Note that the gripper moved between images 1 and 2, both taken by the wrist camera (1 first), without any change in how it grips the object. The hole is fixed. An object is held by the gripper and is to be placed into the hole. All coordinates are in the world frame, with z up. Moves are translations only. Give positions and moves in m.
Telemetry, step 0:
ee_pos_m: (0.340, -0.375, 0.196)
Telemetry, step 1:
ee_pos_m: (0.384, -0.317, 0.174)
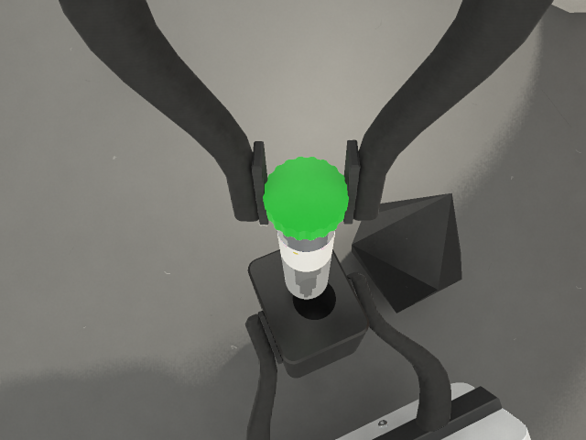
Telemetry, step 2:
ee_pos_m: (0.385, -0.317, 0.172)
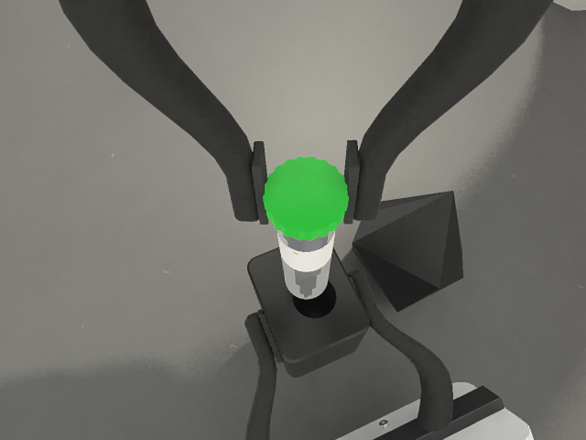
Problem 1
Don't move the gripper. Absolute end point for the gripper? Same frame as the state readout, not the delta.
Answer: (0.385, -0.317, 0.172)
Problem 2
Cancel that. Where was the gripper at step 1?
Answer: (0.384, -0.317, 0.174)
